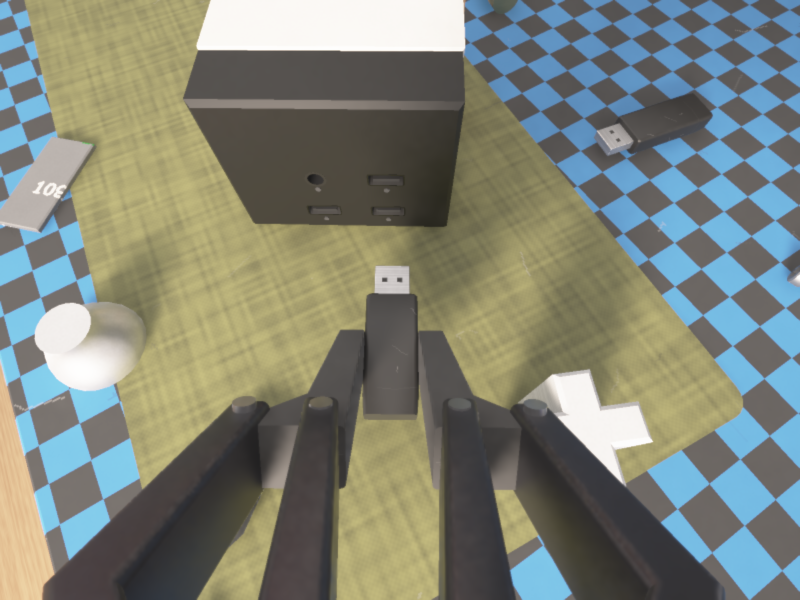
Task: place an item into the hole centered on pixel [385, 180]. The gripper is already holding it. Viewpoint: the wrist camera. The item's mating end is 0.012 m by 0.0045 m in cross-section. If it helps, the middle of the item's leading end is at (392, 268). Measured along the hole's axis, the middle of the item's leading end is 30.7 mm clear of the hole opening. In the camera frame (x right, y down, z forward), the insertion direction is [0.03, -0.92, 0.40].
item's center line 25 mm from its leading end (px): (391, 334)
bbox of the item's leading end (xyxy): [375, 265, 409, 272]
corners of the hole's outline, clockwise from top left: (367, 175), (403, 175), (403, 185), (368, 184)
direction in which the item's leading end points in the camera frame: [0.01, -0.90, 0.43]
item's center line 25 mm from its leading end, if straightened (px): (389, 335)
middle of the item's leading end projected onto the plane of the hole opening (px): (395, 197)
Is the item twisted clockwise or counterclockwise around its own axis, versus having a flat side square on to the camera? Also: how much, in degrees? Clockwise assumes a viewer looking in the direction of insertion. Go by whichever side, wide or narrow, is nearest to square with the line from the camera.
0°
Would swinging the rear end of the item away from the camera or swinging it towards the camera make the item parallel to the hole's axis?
away
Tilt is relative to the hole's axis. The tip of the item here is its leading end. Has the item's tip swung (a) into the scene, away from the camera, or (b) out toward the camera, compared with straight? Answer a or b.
a
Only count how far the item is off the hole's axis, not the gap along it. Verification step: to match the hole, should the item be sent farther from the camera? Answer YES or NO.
NO
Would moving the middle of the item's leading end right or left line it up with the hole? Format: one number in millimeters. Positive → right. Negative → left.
-3.8
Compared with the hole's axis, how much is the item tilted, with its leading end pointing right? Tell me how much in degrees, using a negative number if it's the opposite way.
-1
